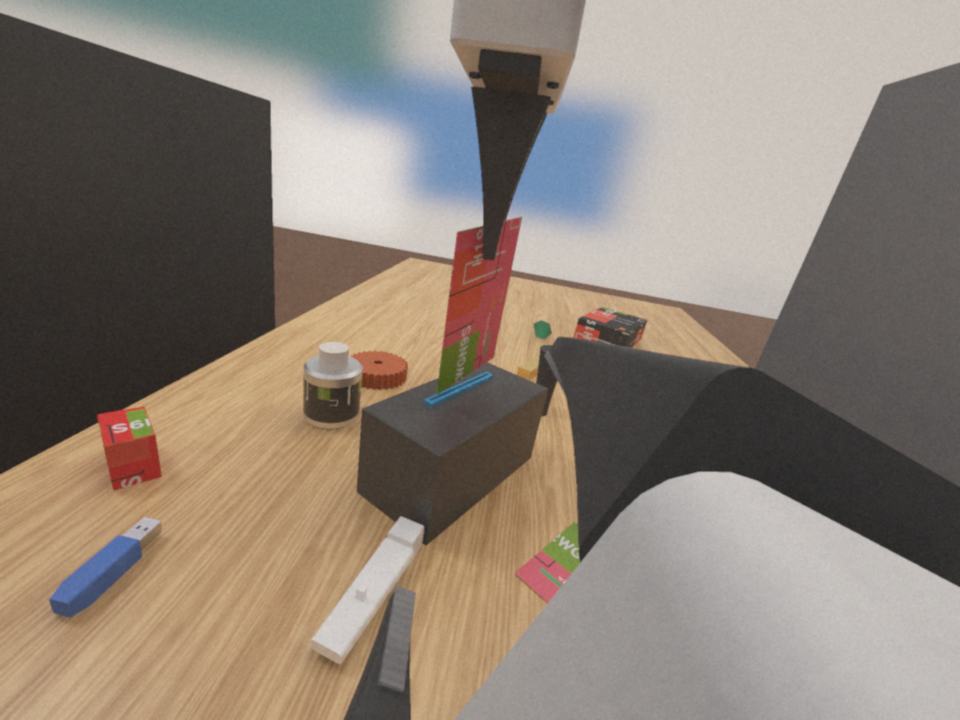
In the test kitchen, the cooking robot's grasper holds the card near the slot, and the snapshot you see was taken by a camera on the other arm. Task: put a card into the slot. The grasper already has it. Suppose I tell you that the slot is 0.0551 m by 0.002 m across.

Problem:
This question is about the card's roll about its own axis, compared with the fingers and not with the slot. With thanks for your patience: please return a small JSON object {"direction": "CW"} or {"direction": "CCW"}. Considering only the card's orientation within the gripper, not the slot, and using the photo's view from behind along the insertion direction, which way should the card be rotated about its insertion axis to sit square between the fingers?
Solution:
{"direction": "CCW"}
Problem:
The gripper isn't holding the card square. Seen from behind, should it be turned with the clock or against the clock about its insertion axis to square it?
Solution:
It should be turned against the clock.
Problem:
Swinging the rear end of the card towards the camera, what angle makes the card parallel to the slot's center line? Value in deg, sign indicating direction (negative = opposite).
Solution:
-9
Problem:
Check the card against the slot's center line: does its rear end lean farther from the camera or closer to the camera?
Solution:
closer
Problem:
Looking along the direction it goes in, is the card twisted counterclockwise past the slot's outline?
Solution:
Yes.
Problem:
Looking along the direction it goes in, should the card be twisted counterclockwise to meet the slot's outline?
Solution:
No.
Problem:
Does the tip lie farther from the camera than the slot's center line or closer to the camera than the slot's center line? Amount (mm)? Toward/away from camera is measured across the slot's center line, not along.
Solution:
closer, 1.4 mm
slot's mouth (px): (461, 385)
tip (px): (467, 374)
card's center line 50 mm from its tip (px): (480, 294)
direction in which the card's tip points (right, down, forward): [-0.14, 0.84, 0.52]
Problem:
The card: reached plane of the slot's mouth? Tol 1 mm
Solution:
no
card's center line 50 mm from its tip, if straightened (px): (481, 289)
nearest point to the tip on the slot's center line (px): (463, 372)
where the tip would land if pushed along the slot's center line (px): (465, 387)
